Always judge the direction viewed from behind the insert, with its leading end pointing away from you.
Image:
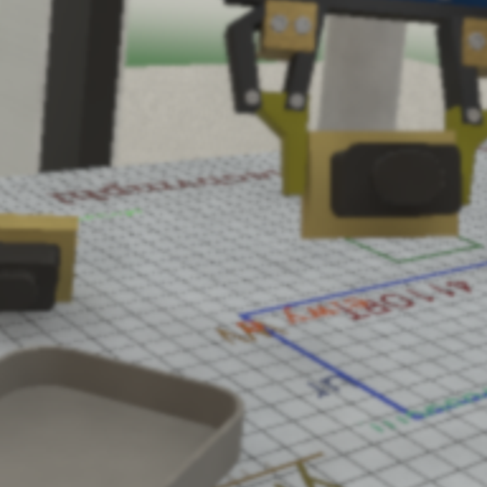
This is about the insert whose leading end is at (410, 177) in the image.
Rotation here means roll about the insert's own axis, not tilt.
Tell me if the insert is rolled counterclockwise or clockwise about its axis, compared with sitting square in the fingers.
Clockwise

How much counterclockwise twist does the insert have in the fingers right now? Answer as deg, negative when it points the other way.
-4.2
